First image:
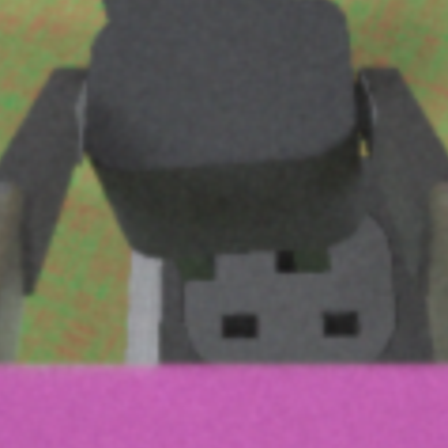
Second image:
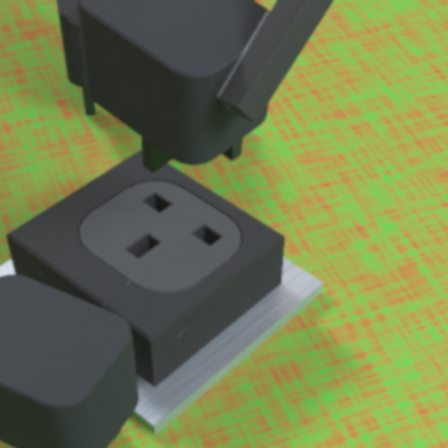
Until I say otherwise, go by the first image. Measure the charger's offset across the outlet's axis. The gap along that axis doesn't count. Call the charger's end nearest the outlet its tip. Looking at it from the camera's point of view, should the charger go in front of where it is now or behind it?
behind

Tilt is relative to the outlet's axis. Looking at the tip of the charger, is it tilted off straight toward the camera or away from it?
Toward

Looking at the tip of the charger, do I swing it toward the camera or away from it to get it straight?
Away

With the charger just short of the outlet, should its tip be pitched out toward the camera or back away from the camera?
Back away from the camera

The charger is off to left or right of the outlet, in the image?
Left

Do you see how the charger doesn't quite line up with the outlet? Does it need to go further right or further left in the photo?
It needs to go further right.

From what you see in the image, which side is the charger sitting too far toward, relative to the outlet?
The left

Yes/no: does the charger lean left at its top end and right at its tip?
yes

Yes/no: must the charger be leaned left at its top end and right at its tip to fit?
no

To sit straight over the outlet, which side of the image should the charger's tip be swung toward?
Left
